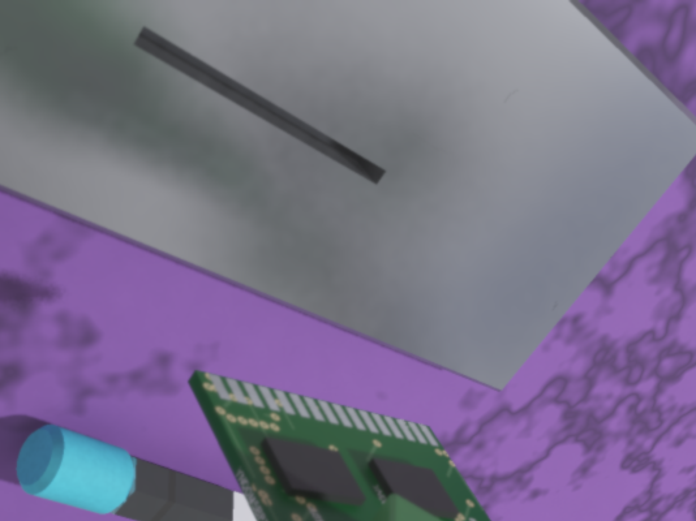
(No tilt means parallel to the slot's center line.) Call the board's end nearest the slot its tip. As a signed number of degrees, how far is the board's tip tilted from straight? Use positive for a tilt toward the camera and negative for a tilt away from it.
+3°

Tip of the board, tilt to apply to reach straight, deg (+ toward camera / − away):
-3°

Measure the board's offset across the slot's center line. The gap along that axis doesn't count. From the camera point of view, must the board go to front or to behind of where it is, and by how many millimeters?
To front, 15.8 mm

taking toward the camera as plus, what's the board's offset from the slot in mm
-15.8 mm

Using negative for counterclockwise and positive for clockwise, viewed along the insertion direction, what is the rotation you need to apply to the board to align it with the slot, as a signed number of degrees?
+3°

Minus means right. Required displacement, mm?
-14.0 mm

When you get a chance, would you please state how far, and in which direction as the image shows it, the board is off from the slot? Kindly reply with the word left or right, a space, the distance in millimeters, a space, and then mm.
left 14.0 mm

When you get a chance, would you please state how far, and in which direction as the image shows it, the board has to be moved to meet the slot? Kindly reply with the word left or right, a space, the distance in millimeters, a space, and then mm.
right 14.0 mm
